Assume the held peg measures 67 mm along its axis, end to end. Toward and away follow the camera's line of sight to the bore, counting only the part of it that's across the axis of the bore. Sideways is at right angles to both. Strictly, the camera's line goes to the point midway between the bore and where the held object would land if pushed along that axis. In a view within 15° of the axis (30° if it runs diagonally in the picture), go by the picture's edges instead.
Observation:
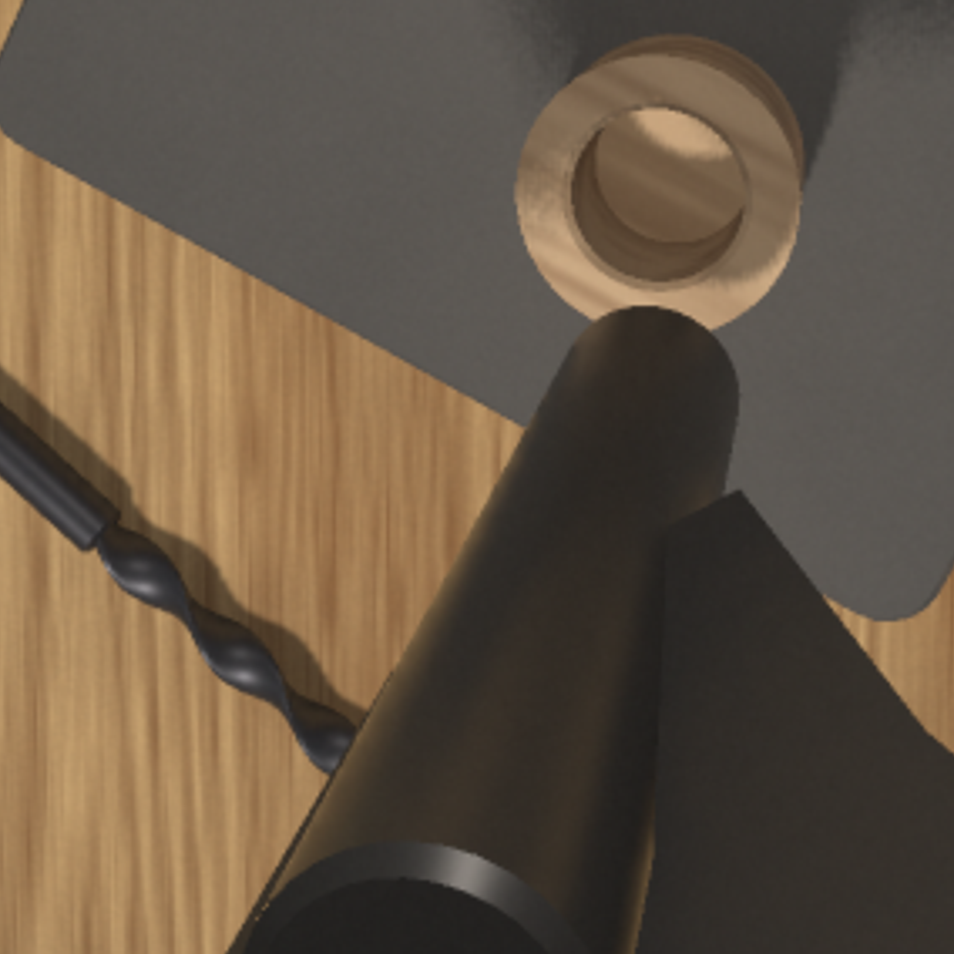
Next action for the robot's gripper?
Shift the held peg 5.9 mm left and 10.0 mm closer to the camera. Then guide it straight in.
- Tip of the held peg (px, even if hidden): (650, 390)
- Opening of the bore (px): (656, 197)
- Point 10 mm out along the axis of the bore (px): (641, 224)
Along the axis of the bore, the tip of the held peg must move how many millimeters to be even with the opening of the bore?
Unclear when looking along the axis: roughly 4 to 19 mm. A side view would help.
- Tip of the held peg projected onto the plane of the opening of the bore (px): (673, 325)
